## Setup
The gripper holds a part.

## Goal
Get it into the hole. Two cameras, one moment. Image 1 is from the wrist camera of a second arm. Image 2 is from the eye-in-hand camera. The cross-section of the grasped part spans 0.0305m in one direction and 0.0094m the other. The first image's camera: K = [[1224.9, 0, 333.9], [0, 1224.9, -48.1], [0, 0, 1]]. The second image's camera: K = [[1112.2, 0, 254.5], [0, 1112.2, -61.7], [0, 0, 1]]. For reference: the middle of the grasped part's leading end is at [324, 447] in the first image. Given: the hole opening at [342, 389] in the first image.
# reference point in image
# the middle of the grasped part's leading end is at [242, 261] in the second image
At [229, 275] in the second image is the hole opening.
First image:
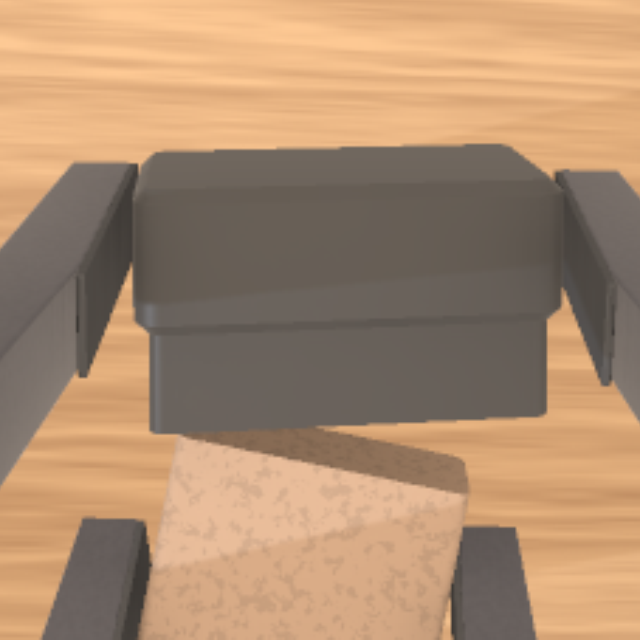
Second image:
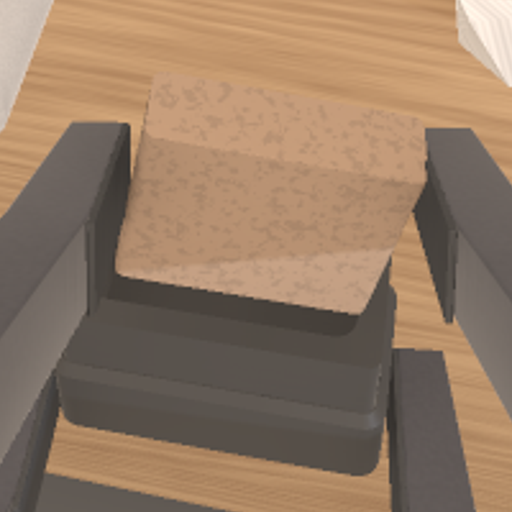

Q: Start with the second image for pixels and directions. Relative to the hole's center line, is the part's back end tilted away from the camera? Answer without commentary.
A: no
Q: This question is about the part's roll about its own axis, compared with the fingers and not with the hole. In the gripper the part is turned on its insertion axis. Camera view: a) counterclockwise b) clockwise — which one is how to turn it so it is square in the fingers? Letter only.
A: a
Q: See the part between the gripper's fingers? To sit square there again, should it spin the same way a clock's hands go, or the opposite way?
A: It should spin the opposite way to a clock's hands, by 2.0°.
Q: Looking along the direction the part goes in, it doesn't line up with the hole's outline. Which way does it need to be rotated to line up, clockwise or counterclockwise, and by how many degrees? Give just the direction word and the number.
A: clockwise 7.4
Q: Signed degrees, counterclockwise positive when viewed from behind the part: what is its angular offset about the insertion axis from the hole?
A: +7.4
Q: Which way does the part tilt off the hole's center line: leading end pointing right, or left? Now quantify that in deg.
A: left, 11.1°
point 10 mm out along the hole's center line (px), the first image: [342, 481]
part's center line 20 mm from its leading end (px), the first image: [288, 632]
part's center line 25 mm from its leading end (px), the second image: [288, 128]
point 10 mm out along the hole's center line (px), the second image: [228, 225]
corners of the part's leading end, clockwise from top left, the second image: [124, 208], [363, 249], [365, 315], [112, 274]
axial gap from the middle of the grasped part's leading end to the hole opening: 5.5 mm
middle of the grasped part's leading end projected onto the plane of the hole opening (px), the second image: [242, 288]
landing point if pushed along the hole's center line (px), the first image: [324, 395]
